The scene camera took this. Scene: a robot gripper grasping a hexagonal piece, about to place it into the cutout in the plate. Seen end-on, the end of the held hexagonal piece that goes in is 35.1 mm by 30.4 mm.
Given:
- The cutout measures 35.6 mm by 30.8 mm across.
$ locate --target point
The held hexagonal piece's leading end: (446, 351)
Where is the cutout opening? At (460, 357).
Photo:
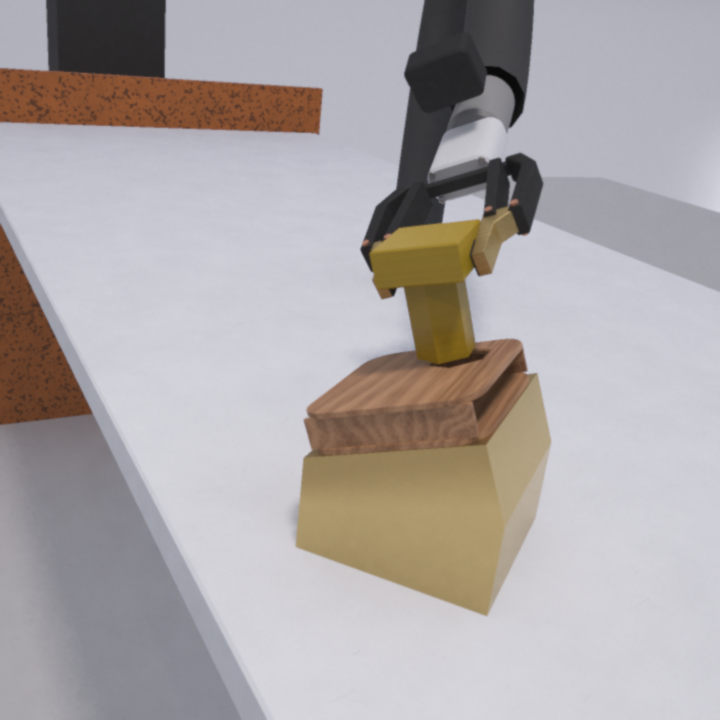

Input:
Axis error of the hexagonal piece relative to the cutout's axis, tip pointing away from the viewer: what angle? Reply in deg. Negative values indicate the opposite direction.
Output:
7

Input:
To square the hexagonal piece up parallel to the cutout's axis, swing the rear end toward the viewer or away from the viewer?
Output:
away

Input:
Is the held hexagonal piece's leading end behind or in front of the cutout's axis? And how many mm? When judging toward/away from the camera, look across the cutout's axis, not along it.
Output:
Hard to tell from this view: somewhere between 3.0 mm in front and 7.0 mm behind. I'd look again from closer, or from another side.

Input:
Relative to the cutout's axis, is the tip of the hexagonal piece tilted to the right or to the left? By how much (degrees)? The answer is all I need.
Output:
left, 3 degrees

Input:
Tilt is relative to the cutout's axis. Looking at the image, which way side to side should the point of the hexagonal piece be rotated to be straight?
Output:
Right
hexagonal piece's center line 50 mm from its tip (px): (431, 268)
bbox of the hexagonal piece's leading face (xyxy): [418, 340, 475, 363]
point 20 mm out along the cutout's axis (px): (452, 323)
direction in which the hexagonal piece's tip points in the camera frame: [0.20, 0.92, 0.34]
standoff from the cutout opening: 3.7 mm
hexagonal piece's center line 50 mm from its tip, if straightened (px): (427, 267)
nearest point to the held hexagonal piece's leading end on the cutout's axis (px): (458, 351)
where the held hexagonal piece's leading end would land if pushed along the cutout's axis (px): (448, 357)
